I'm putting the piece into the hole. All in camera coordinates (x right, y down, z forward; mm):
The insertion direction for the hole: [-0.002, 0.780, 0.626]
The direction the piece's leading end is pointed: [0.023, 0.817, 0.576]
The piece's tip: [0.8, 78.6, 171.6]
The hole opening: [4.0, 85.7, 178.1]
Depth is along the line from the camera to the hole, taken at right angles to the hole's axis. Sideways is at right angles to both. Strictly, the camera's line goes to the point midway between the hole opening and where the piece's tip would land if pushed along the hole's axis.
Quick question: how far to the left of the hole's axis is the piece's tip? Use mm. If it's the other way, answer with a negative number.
3
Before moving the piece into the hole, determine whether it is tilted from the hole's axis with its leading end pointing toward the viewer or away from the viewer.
toward
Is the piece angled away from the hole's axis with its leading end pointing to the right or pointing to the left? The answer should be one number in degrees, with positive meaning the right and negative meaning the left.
1
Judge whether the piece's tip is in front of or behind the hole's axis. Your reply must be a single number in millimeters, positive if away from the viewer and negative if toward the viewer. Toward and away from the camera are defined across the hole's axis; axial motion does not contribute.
-1
